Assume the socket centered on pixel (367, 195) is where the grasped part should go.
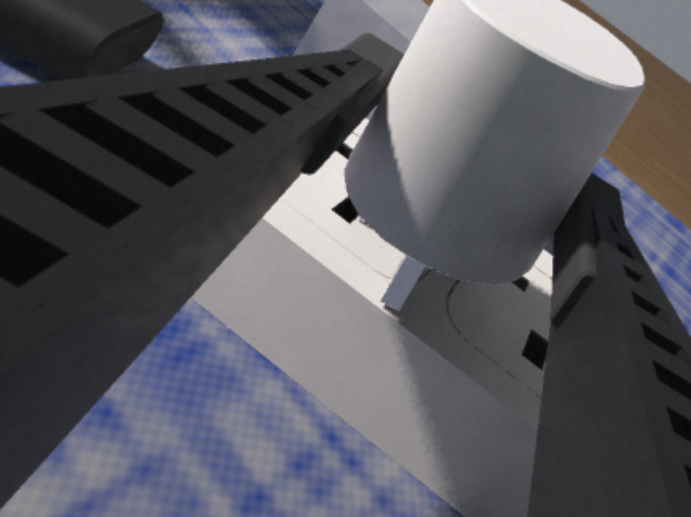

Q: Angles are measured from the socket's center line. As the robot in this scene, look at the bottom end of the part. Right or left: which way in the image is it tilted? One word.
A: right
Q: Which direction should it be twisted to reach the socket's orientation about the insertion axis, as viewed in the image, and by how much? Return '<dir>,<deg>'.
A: clockwise,10
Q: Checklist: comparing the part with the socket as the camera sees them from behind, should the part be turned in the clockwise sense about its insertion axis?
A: Yes
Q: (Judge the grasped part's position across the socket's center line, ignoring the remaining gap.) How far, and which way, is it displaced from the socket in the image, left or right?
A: 15.9 mm right
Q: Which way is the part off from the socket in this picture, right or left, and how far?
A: Right, 15.9 mm
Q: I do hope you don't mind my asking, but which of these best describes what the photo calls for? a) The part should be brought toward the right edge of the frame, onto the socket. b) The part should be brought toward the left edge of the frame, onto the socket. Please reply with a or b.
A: b
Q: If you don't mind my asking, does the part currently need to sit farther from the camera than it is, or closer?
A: farther
